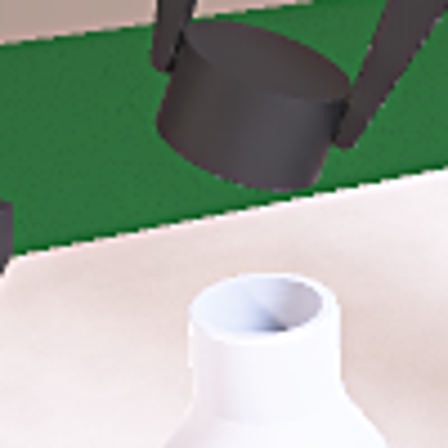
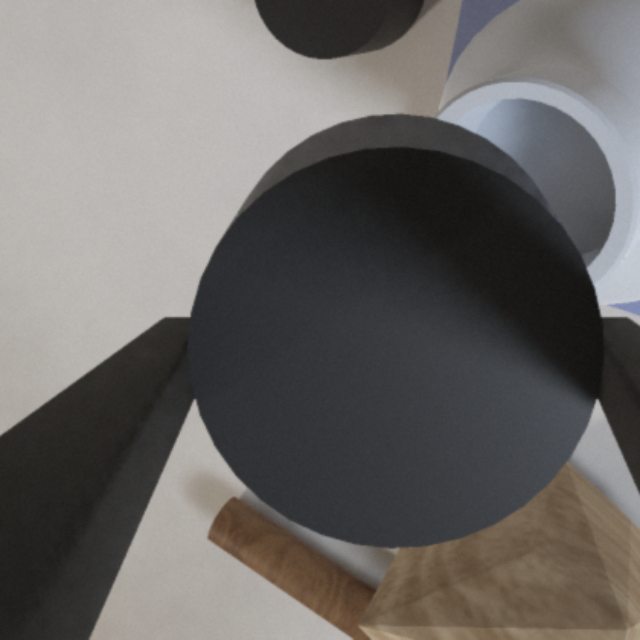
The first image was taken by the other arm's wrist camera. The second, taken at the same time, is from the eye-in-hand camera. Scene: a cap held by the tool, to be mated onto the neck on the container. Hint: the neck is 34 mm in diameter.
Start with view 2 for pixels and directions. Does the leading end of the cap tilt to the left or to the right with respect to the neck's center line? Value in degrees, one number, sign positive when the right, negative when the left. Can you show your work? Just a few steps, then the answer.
Leading end at (396, 282)
20 mm back along its center line: (396, 346)
If it were straight, that would be at (313, 340)
The difference has a component of 76.2 px to the right
At about 9.77 px/mm, that's 76.2 / 9.77 = 7.8 mm
Its rear end leans asin(7.8 / 20) = 23° that way, so its leading end points to the left
Answer: -23
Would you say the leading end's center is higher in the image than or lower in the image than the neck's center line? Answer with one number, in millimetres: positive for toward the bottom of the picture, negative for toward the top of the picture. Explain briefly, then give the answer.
Leading end at (396, 282), neck at (518, 194)
Gap along the axis ≈ 38.6 mm
Pushed straight on, it lands at (500, 209)
Its miss has a component of 16.3 px toward the bottom of the picture
Scale that way ≈ 6.81 px/mm
Offset = 16.3 / 6.81 = 2.4 mm
Answer: +2.4
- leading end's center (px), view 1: (237, 145)
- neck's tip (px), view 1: (262, 304)
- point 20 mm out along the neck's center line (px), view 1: (257, 221)
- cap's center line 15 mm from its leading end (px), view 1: (260, 85)
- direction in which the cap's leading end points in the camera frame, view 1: [-0.33, 0.91, 0.24]
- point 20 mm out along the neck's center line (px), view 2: (473, 226)
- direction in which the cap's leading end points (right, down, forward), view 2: [0.00, -0.12, 0.99]
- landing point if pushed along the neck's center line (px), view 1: (247, 308)
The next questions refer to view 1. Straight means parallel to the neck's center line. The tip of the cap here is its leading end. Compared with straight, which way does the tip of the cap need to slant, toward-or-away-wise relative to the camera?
Toward the camera
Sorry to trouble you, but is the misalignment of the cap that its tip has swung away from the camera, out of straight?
Yes
